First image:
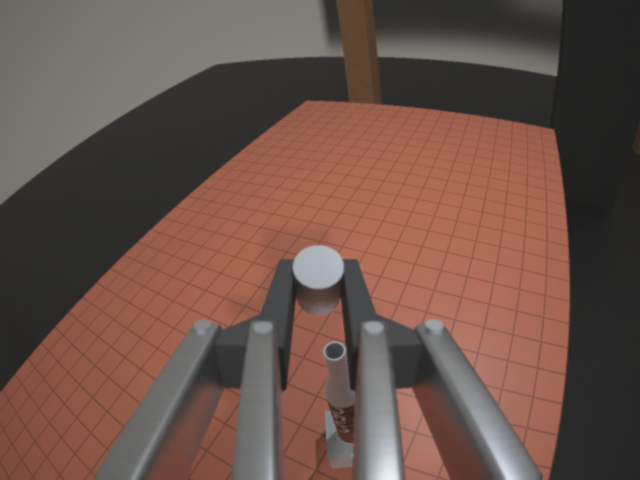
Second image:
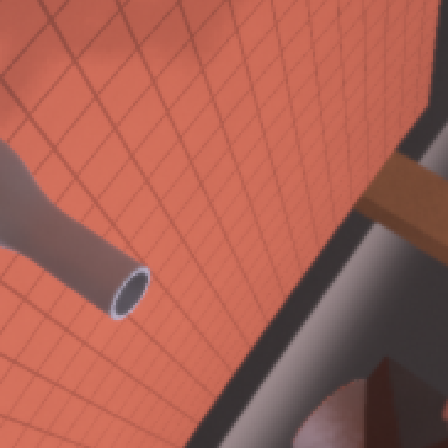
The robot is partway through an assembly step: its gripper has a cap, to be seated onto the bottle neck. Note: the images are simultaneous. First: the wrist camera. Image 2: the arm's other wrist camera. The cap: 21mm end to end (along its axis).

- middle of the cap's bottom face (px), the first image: [318, 296]
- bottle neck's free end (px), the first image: [334, 350]
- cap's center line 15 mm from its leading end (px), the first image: [318, 275]
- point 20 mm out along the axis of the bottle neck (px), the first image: [329, 325]
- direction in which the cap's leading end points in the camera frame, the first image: [0.00, 0.57, 0.82]
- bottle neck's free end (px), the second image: [131, 293]
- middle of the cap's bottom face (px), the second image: [330, 416]
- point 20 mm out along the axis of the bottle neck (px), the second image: [226, 358]
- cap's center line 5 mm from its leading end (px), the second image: [352, 438]
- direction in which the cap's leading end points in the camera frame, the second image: [-0.68, -0.67, 0.30]
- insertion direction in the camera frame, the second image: [-0.83, -0.54, 0.12]
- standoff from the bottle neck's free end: 39.3 mm
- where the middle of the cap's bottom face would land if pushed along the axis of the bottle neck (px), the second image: [135, 285]
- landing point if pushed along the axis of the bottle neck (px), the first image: [330, 351]

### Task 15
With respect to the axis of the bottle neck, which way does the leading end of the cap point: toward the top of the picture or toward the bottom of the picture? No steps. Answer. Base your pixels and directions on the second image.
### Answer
up

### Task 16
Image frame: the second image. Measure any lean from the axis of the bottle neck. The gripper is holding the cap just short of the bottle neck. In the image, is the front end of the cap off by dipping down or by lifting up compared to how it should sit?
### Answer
up

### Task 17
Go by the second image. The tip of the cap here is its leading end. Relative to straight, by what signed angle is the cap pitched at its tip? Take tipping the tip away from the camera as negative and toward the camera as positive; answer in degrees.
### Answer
-9.5°

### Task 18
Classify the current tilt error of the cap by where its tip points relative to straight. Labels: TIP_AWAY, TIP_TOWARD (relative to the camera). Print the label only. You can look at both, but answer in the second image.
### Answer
TIP_AWAY
